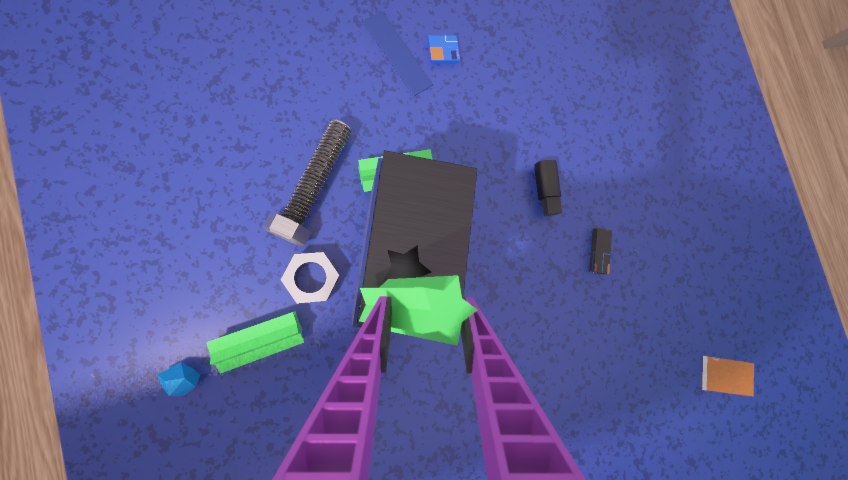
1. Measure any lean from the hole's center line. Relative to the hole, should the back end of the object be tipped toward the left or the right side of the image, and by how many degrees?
Toward the left side, 20 degrees

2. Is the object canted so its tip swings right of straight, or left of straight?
Left

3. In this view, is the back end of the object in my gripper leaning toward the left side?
No

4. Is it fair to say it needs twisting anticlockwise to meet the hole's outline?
No

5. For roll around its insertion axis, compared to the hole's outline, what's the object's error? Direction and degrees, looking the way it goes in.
Counterclockwise 6°

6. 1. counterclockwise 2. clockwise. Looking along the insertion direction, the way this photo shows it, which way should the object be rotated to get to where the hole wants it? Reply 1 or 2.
2

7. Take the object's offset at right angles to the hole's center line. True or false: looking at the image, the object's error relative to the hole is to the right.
False

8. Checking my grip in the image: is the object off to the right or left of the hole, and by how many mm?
Left, 15.2 mm

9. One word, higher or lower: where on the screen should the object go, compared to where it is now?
higher

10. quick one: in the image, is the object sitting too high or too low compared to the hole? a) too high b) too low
b

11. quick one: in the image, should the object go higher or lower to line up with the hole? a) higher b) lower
a
